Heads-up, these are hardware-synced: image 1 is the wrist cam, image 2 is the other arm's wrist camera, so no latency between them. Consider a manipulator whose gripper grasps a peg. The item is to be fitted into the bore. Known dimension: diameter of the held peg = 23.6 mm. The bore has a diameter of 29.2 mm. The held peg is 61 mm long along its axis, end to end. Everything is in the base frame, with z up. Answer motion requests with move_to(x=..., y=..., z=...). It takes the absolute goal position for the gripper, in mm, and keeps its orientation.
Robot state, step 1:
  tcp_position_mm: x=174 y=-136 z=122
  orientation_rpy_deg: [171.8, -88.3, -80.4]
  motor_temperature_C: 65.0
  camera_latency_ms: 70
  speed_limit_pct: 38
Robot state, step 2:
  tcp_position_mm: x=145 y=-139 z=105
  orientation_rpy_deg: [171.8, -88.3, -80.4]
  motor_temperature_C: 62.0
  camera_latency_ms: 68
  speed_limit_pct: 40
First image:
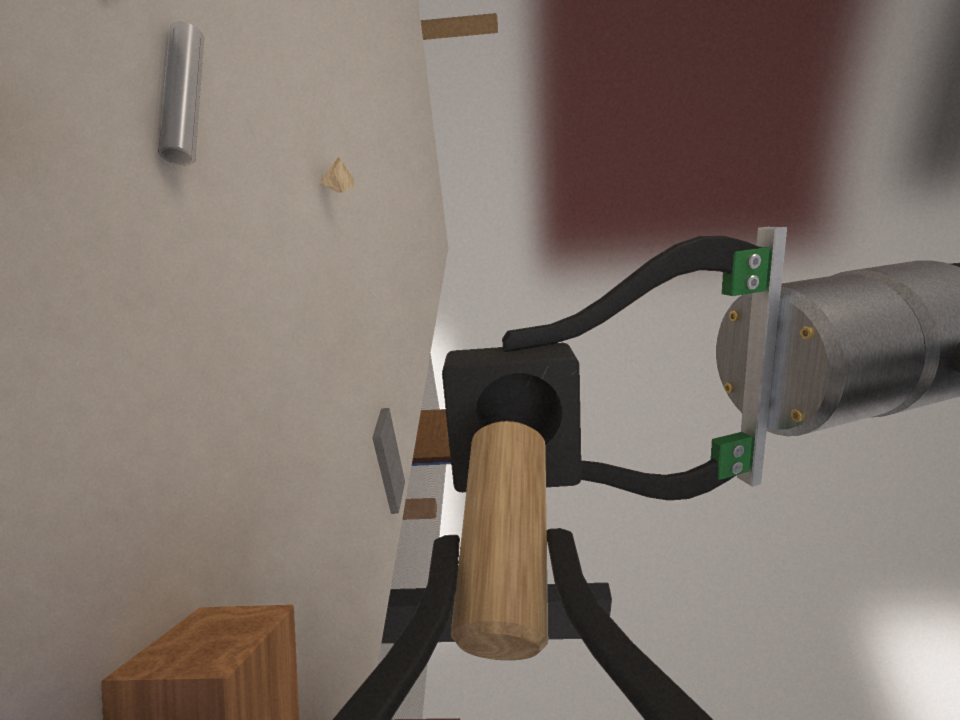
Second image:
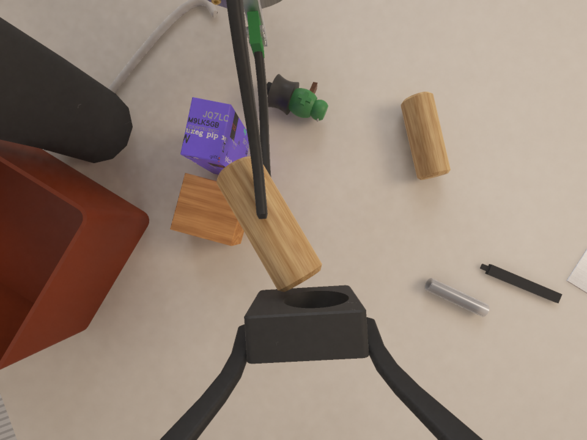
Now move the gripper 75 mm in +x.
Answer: move_to(x=220, y=-139, z=105)
